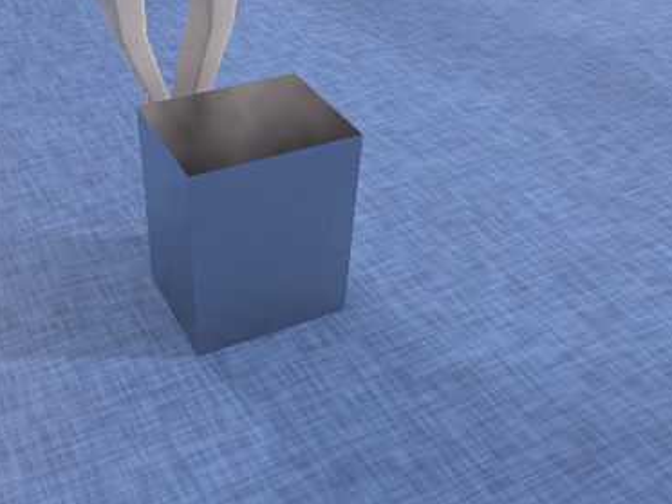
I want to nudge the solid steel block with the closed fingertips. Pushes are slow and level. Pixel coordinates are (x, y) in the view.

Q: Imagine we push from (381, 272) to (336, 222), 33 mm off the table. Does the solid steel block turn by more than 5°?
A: Yes
